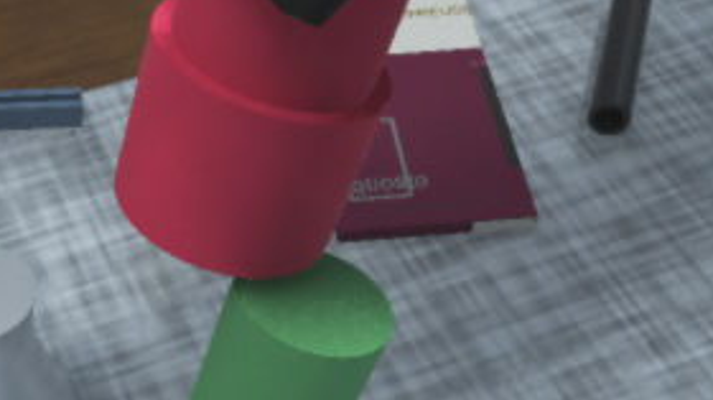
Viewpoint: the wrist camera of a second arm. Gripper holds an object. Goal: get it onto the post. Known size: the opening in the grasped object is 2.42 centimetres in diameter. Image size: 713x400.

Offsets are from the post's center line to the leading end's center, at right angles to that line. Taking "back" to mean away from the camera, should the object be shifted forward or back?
forward
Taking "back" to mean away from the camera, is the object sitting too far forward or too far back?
too far back
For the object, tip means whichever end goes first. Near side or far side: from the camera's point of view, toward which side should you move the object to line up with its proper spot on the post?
Near side
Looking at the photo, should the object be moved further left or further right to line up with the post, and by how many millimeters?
Further right, 16 mm
